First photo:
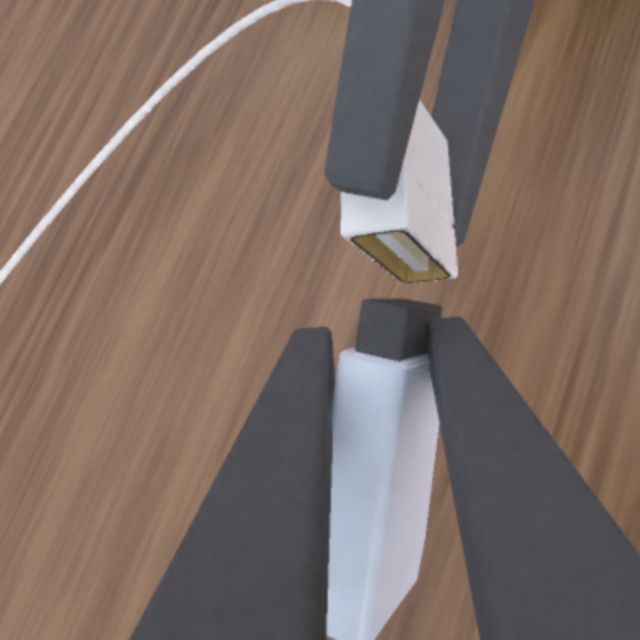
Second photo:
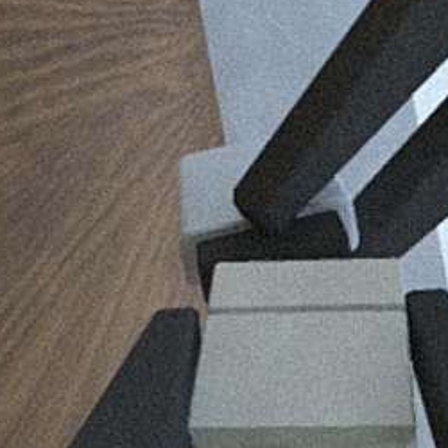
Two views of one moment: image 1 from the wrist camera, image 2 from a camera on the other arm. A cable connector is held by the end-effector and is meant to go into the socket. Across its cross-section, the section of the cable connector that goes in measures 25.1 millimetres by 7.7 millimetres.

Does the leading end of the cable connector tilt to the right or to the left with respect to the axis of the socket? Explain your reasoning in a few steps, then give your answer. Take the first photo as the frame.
Leading end at (405, 302)
30 mm back along its center line: (378, 499)
If it were straight, that would be at (413, 512)
The difference has a component of 36.2 px to the left
At about 6.59 px/mm, that's 36.2 / 6.59 = 5.5 mm
Its tail end leans asin(5.5 / 30) = 11° that way, so its leading end points to the right
Answer: right

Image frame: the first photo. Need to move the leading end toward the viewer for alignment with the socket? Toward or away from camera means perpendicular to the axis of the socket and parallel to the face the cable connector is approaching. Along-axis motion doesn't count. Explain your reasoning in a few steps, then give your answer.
The first photo: leading end at (405, 302), socket at (403, 258)
The second photo: leading end at (277, 267), socket at (309, 285)
Let g be the gap along the axis, d the offset away from the first photo's camera, and s the offset to the right in the first photo
s ≈ 0.0 mm
In the first photo it looks 7.1 mm out along the axis: 0.95 g + 0.31 d = 7.1
In the second photo it looks -5.4 mm across the axis (right is positive): -0.91 d - 0.41 s = -5.4
Solving: g = 5.5 mm, d = 5.9 mm
Answer: yes

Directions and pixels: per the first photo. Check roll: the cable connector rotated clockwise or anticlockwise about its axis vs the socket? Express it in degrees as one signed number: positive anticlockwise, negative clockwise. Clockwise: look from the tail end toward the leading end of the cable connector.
-4

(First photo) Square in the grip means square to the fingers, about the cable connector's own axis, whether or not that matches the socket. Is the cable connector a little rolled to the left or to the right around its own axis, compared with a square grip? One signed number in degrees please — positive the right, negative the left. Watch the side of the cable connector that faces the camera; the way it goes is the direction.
-18

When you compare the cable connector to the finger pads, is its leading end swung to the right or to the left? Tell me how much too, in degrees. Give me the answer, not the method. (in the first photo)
right, 13°

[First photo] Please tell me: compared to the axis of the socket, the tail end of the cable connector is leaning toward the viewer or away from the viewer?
away

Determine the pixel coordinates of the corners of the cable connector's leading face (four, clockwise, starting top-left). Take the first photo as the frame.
(360, 298), (403, 298), (444, 305), (407, 307)

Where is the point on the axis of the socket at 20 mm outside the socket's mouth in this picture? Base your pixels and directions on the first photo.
(409, 389)

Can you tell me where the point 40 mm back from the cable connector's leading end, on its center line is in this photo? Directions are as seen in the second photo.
(251, 169)

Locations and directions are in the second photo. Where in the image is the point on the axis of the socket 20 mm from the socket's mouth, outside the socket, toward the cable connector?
(313, 196)

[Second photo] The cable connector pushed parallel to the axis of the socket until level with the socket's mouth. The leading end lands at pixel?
(274, 294)

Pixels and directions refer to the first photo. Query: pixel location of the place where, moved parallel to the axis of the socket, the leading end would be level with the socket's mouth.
(404, 269)

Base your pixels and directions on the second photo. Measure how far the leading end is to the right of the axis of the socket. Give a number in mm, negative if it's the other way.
-5.4

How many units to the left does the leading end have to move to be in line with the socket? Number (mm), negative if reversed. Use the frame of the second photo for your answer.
-5.4
